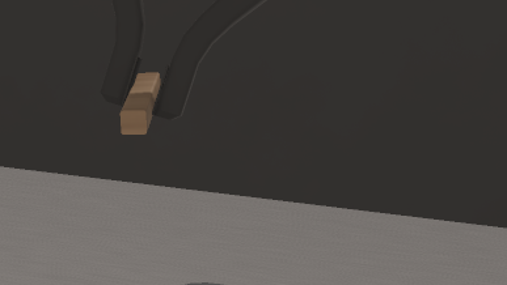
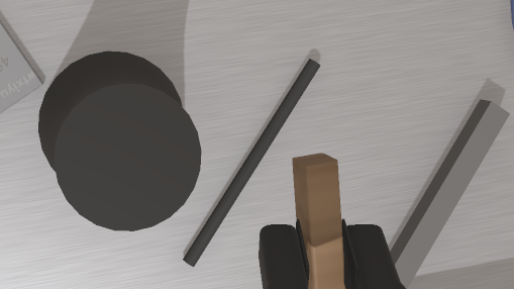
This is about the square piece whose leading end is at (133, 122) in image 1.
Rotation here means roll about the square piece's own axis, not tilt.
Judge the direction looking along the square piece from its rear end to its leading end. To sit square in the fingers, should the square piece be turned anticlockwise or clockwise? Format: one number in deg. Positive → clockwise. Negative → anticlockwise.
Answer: -17
